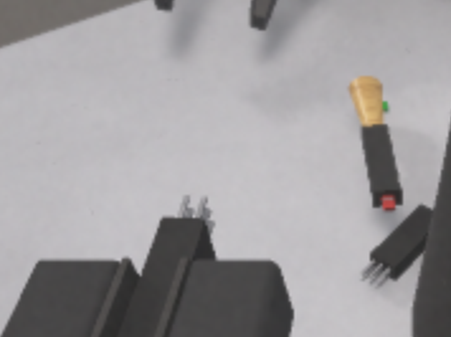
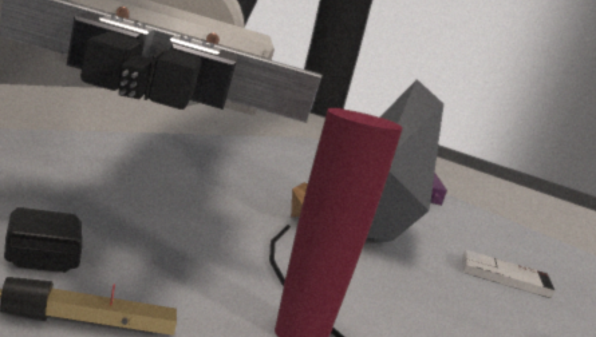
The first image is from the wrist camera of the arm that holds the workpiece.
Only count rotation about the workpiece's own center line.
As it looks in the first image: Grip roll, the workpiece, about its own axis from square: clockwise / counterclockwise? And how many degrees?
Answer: 4° clockwise

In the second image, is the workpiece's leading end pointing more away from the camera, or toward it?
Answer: Toward

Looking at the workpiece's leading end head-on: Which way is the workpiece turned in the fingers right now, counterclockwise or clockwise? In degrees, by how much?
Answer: 4° counterclockwise
